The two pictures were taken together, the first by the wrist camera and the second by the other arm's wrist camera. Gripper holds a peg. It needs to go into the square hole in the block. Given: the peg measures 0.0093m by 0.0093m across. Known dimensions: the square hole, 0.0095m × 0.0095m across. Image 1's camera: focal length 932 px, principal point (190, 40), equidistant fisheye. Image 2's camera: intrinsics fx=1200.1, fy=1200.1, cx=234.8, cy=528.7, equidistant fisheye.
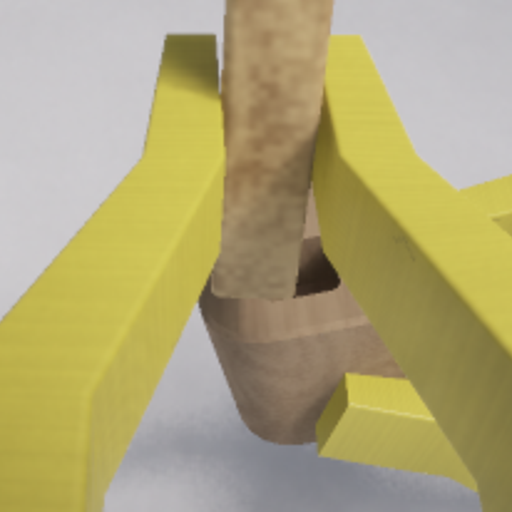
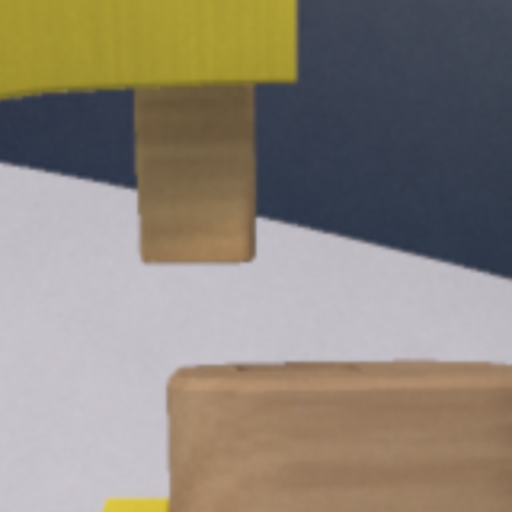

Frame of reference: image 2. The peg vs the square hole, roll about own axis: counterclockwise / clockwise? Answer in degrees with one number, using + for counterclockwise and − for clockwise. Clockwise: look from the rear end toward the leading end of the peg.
-4
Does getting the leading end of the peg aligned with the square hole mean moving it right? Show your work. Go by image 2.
Leading end at (200, 252), square hole at (296, 367)
Gap along the axis ≈ 9.6 mm
Pushed straight in, it lands at (202, 367)
Its miss has a component of 94.1 px left
Scale that way ≈ 12.23 px/mm
Offset = 94.1 / 12.23 = 7.7 mm
Final answer: yes
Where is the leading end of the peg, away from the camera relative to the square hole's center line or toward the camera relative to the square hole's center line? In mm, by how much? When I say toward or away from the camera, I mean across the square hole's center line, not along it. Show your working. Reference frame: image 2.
Image 2: leading end at (200, 252), square hole at (296, 367)
Image 1: leading end at (253, 269), square hole at (299, 267)
Let g be the gap along the axis, d the offset away from image 2's camera, and s the offset to the right in image 2
s ≈ -7.7 mm
In image 2 it looks 9.8 mm out along the axis: 1.0 g + 0.04 d = 9.8
In image 1 it looks -5.1 mm across the axis (right is positive): -0.99 d + 0.13 s = -5.1
Solving: g = 9.6 mm, d = 4.1 mm
Final answer: 4.1 mm away
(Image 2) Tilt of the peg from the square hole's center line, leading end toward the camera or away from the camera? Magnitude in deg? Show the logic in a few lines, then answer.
If it were straight, the peg would be seen about 93° from end-on
It's seen about 78° from end-on
Its rear end leans 93 - 78 = 15° toward the camera, so its leading end points away from the camera
Final answer: 15 degrees away
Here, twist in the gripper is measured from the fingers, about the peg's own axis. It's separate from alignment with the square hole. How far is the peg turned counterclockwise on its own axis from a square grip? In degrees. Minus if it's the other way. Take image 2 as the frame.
-4
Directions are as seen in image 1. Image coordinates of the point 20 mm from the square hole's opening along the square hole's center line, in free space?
(270, 151)
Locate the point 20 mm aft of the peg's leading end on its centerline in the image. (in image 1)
(265, 134)
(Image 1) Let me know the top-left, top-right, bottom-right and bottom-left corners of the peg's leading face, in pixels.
(213, 237), (293, 241), (295, 302), (210, 298)
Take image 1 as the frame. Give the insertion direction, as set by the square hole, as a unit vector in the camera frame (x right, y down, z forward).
[0.24, 0.80, 0.54]
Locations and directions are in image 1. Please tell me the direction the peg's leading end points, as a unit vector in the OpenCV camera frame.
[-0.02, 0.82, 0.57]
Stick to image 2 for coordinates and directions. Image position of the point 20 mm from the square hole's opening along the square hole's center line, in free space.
(291, 120)
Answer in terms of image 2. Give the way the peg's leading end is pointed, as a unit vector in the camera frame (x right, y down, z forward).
[0.02, 0.91, 0.42]
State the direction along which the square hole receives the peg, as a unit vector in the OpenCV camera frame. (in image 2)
[0.02, 0.98, 0.17]
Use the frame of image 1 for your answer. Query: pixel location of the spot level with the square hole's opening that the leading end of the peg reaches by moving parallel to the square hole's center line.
(268, 319)
